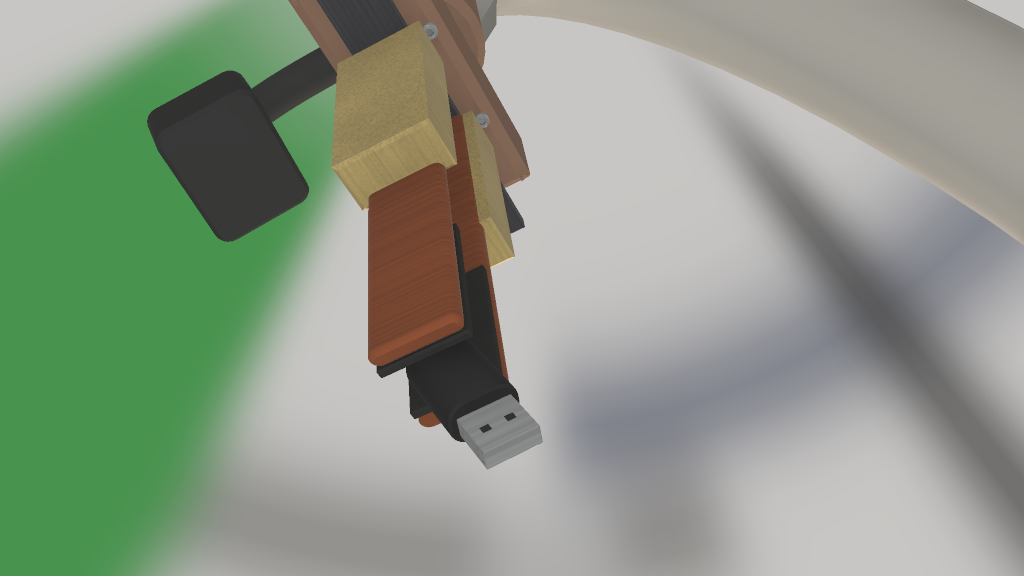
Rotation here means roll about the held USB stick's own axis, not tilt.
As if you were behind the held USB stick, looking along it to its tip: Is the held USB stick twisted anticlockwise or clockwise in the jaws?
Anticlockwise
